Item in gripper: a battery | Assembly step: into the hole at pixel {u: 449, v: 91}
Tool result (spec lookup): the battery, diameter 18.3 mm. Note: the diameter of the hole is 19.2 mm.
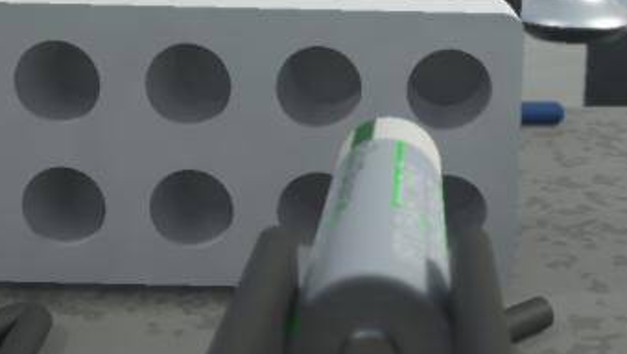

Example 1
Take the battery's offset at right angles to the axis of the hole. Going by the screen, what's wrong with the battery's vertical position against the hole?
It's low
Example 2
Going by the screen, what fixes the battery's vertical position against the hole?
Bring it higher
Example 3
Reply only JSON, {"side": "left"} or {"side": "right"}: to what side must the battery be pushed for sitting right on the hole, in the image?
{"side": "right"}
